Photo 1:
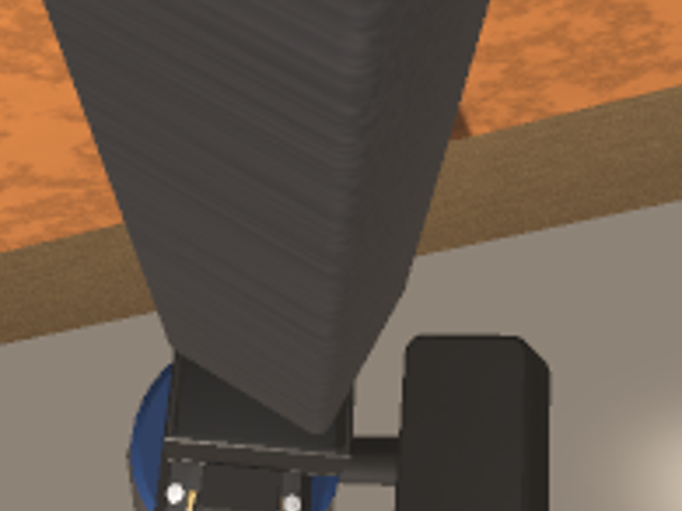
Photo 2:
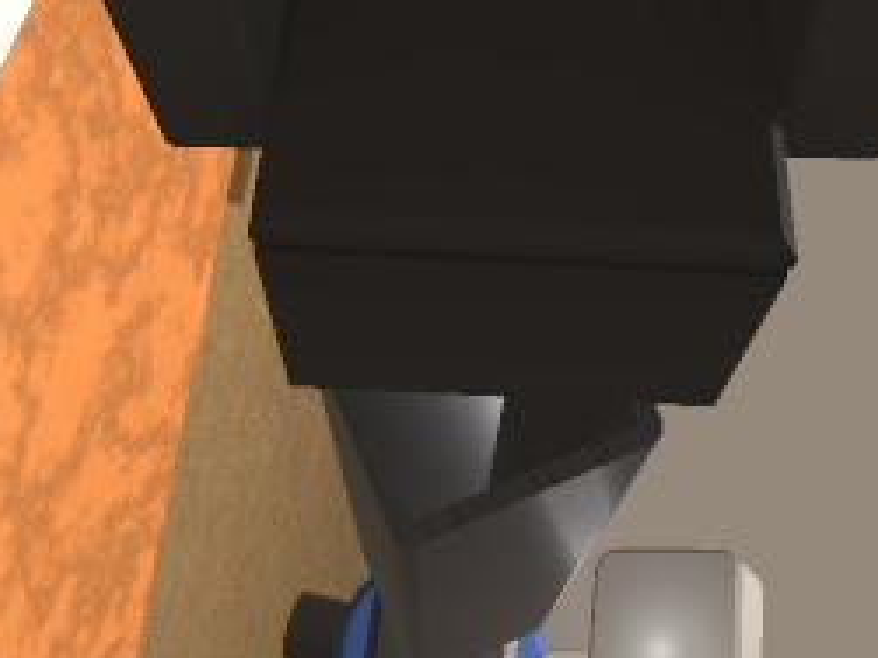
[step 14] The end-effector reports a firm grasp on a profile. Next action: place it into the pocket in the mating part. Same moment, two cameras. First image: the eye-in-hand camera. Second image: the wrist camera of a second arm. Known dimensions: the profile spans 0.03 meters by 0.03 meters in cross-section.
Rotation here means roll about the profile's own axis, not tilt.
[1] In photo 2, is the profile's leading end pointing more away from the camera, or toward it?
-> toward
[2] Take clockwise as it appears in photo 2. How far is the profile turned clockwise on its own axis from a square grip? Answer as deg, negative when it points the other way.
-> -31
